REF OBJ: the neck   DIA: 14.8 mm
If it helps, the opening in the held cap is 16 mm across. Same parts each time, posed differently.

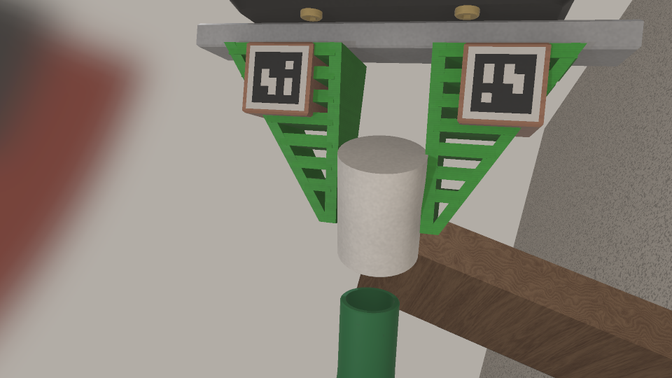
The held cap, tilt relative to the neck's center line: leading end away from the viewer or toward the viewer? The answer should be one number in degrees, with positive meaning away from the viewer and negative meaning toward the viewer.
16
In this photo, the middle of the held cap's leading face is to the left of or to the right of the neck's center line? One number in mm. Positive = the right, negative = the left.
1.2

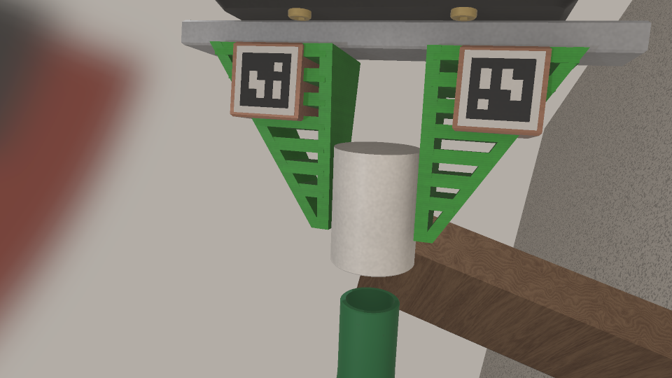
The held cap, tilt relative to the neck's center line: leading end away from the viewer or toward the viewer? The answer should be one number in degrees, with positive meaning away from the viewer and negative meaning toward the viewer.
0
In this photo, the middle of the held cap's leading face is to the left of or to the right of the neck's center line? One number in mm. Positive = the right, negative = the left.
0.0

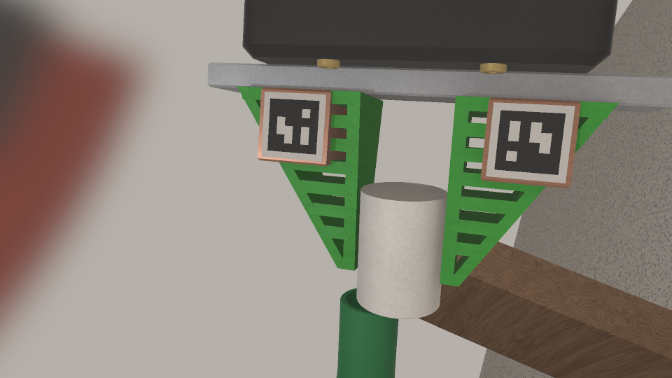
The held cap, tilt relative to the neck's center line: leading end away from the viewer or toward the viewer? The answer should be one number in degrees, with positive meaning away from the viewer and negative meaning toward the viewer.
0
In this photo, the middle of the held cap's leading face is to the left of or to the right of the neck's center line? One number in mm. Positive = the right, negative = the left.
6.8
